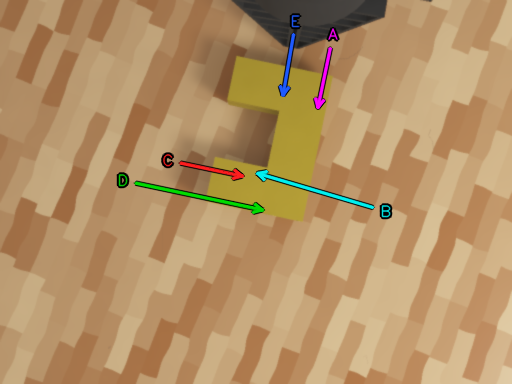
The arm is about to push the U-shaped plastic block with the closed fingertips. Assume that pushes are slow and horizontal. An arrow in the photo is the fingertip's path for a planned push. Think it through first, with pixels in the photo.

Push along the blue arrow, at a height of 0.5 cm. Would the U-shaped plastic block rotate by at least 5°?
Center of mass: (275, 141)
Path: (293, 34) to (283, 94)
The line of the push goes through the center of mass.
That leaves almost no lever to turn it.
Answer: No.
